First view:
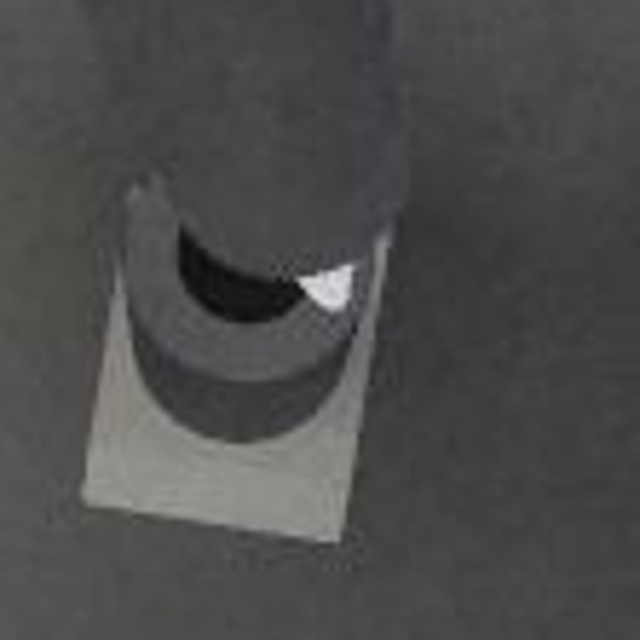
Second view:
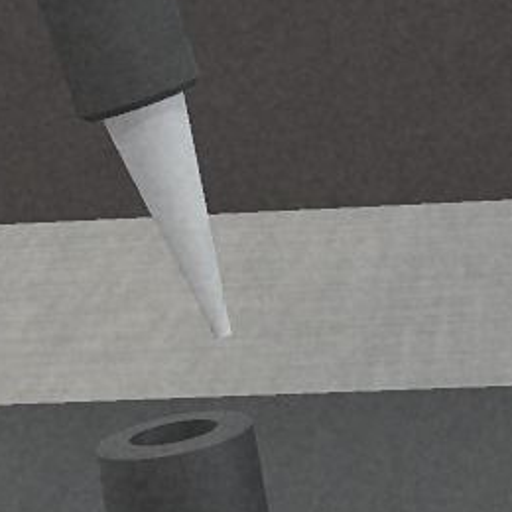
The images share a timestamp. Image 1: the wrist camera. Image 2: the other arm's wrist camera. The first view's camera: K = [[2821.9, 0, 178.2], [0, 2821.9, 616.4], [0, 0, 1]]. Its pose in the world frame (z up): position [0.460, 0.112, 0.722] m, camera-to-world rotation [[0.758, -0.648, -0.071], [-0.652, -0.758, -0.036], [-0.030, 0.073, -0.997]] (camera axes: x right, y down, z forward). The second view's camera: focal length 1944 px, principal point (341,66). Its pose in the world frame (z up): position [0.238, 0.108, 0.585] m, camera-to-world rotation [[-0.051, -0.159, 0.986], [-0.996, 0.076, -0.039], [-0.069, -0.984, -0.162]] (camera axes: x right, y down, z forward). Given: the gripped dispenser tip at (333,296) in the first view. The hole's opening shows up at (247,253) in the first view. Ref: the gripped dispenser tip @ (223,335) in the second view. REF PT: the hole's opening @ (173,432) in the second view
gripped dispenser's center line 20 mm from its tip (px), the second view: (170,183)

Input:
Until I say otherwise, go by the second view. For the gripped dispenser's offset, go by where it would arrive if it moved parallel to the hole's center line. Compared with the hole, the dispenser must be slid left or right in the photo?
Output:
Left

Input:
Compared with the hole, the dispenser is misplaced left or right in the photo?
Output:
Right
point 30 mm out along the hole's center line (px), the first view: (255,162)

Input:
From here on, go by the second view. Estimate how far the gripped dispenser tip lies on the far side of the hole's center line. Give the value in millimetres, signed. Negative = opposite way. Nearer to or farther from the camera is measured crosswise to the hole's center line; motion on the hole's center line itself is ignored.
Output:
1
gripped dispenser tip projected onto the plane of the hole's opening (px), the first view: (327,321)
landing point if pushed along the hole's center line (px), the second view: (237,418)
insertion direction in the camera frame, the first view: [0.01, 0.07, 1.00]
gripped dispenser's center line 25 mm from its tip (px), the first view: (299,190)
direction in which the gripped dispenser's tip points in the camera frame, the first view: [0.14, 0.16, 0.98]

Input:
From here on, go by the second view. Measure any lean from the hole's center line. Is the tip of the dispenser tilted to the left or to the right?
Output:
The tip is tilted to the right.

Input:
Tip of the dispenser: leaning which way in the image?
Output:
Right

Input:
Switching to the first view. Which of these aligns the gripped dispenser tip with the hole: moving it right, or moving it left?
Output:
left

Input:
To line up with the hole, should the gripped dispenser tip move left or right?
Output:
left
